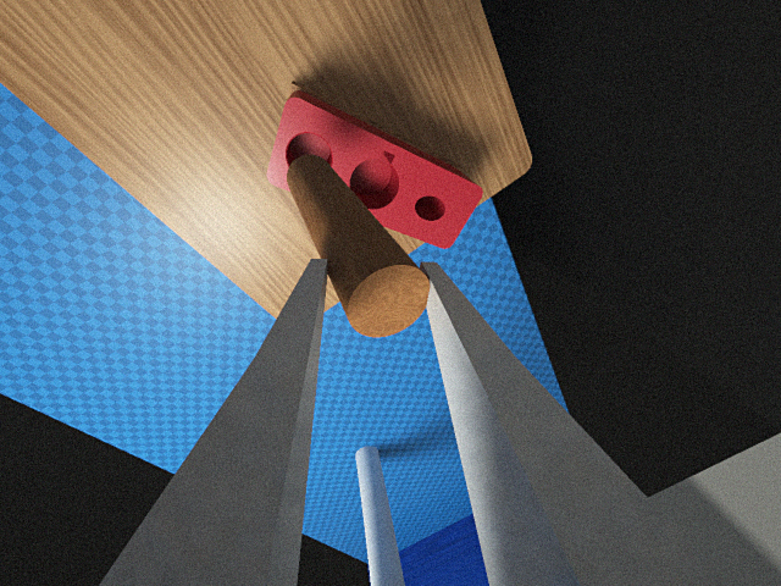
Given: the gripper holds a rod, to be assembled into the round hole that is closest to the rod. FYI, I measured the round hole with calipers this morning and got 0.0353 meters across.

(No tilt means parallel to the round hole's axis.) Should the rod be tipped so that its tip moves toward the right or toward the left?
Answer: Its tip should move toward the right.

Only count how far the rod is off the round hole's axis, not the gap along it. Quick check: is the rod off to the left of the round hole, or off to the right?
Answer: It's off to the right.

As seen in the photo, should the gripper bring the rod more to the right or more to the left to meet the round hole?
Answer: It should bring it more to the left.

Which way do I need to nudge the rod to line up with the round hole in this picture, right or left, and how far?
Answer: Left, 2.0 mm

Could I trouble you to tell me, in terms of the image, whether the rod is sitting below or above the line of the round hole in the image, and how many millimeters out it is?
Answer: Above, 2.1 mm

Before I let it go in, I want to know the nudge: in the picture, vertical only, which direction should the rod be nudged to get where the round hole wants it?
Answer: Down

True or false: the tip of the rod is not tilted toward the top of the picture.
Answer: False

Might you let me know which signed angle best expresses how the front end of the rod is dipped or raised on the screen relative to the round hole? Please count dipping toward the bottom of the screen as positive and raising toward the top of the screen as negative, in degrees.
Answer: -2°
